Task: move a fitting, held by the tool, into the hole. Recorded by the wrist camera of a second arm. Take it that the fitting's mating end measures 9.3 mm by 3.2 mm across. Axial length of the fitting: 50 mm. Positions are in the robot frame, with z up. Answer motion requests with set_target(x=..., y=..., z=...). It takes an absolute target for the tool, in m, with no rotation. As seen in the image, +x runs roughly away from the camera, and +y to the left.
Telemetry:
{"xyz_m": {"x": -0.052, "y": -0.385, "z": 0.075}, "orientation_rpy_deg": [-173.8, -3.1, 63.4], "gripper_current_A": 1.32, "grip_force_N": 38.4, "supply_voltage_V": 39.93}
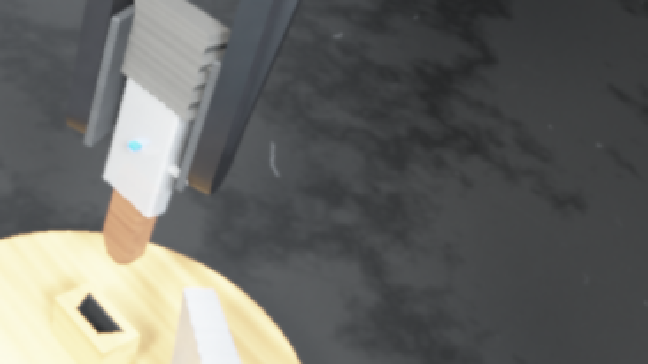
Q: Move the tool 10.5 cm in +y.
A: set_target(x=-0.052, y=-0.280, z=0.075)
